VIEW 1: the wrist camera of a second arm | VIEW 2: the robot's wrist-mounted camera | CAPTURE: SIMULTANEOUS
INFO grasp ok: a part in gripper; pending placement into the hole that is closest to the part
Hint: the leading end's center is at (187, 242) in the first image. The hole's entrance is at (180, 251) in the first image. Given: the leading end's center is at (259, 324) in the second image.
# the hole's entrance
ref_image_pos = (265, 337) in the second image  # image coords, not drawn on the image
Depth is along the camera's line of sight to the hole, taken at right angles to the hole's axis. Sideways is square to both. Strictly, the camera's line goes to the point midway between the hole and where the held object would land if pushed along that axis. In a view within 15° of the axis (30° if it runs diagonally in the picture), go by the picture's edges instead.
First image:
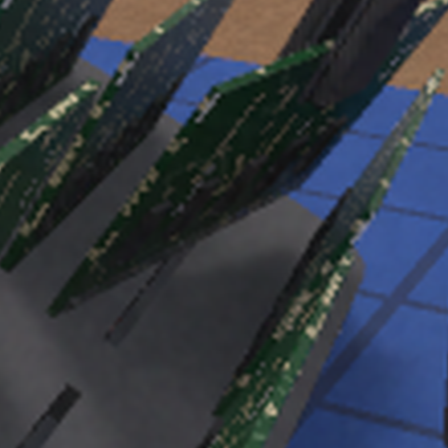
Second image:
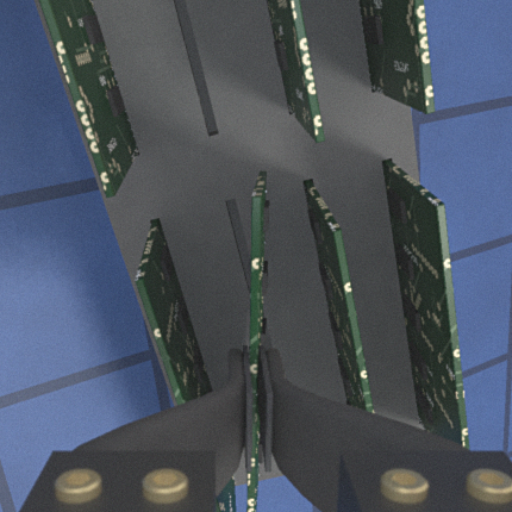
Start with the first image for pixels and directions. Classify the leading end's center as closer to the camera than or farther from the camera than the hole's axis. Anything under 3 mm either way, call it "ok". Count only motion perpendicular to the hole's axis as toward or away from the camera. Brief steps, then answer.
The first image: leading end at (187, 242), hole at (180, 251)
The second image: leading end at (259, 324), hole at (265, 337)
Let g be the gap along the axis, d the offset away from the first image's camera, and s the offset to the right in the first image
s ≈ 0.2 mm
In the first image it looks 1.8 mm out along the axis: 0.9 g + 0.43 d = 1.8
In the second image it looks -3.7 mm out along the axis: 0.46 g + 0.89 d + 0.09 s = -3.7
Solving: g = 5.3 mm, d = -6.9 mm
Answer: closer
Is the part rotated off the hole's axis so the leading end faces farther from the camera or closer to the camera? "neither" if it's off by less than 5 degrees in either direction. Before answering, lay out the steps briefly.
If it were straight, the part would be seen about 65° from end-on
It's seen about 57° from end-on
Its back end leans 65 - 57 = 8° closer to the camera, so its leading end points farther from the camera
Answer: farther
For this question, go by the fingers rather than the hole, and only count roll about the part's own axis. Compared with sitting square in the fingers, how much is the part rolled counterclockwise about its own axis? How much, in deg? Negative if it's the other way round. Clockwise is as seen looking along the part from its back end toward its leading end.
0
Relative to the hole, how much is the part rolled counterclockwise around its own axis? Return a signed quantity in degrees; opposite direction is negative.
-14
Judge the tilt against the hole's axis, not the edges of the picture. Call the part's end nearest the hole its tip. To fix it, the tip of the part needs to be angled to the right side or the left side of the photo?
It needs to be angled to the right side.
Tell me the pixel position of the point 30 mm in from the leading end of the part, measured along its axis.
(290, 112)
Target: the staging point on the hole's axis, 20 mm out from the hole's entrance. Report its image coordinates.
(243, 158)
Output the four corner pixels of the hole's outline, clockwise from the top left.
(229, 177), (240, 185), (118, 345), (104, 336)
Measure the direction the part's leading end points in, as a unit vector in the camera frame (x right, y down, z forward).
[-0.48, 0.65, 0.59]
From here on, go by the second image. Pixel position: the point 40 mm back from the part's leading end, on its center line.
(253, 389)
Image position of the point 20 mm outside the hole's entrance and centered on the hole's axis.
(271, 375)
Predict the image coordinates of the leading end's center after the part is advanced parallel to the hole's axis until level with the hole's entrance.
(258, 315)
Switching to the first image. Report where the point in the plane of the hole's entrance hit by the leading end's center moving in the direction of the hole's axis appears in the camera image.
(171, 266)
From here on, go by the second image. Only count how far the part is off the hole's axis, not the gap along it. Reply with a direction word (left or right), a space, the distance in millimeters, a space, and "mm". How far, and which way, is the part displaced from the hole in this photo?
left 0.9 mm
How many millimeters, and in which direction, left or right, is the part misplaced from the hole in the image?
0.9 mm, left
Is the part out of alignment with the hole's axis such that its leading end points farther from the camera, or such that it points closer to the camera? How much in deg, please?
farther, 8 degrees
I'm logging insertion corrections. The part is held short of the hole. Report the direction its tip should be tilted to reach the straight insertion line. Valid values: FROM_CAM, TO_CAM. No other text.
TO_CAM
